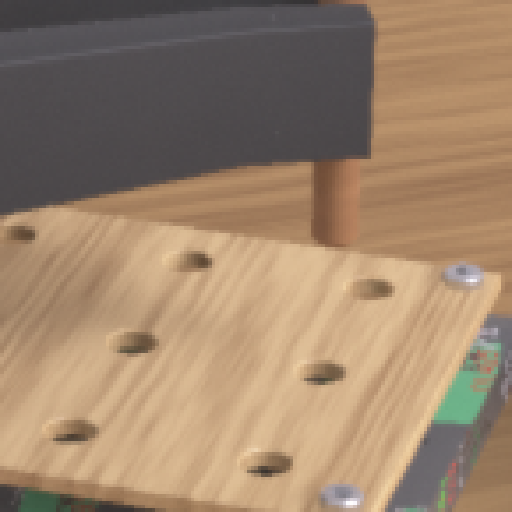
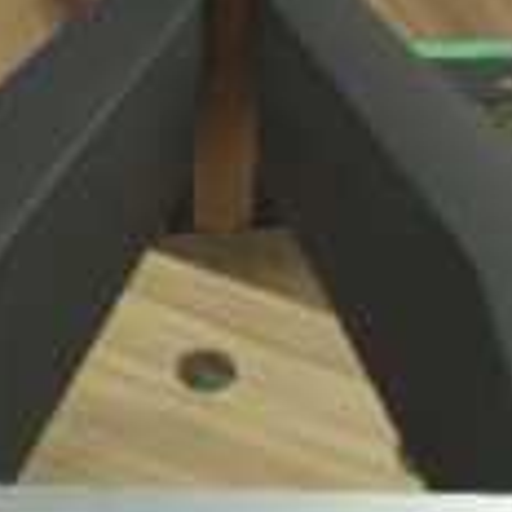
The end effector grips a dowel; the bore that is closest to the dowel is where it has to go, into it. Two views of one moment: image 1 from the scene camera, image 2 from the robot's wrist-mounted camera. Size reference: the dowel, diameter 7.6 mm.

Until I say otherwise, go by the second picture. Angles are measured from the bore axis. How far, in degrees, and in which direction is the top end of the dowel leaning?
3° to the left
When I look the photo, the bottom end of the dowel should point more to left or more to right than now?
left
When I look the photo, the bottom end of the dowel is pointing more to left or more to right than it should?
right
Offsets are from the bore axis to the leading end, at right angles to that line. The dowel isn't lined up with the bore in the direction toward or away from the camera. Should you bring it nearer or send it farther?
Nearer
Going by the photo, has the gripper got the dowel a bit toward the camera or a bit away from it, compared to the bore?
A bit away from the camera, 1.6 mm.
